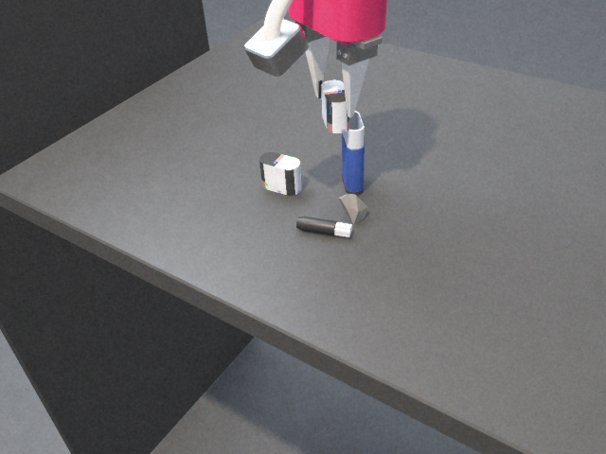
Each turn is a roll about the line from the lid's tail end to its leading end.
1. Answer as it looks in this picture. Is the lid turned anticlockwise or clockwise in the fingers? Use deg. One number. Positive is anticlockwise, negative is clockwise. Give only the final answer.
-27.8

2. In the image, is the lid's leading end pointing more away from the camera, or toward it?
away

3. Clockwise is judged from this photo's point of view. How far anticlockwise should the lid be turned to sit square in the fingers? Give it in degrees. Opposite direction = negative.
27.8
